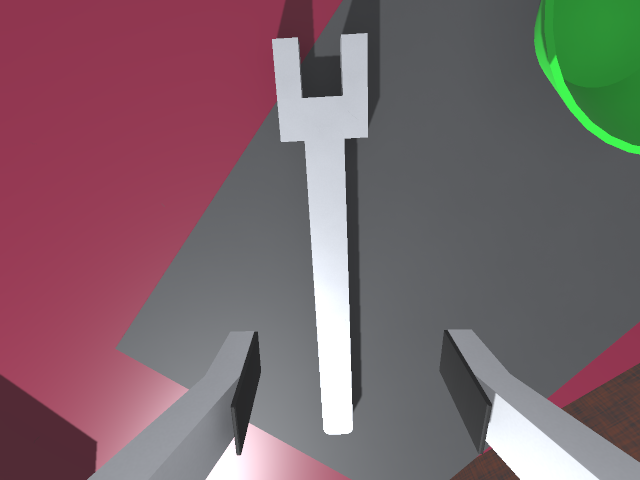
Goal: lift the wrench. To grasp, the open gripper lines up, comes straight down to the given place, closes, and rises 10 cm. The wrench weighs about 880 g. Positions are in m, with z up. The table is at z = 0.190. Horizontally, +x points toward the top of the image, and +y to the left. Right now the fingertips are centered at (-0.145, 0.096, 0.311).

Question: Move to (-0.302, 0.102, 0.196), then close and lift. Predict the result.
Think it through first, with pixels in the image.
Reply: Open fingertips: (287, 423) and (369, 422)
Their height above the table: 0.006 m
Way in: clear.
The fingers overlap it by 0.008 m from their tips.
Width at the pads: 0.023 m
Once gripped, the pads press on it head-on.
Weight: about 880 g
Center of mass: (329, 252), 0.153 m horizontally from the middle of where it's gripped
That's more twist than the pads can resist.
Answer: It swings in the fingers, since they grip too far from its center of mass.

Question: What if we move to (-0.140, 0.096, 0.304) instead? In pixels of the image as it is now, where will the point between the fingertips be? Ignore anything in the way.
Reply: (349, 328)

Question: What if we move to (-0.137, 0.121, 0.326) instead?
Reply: (281, 358)

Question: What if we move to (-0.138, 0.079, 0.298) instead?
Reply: (391, 317)

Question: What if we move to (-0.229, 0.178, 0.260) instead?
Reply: (204, 415)
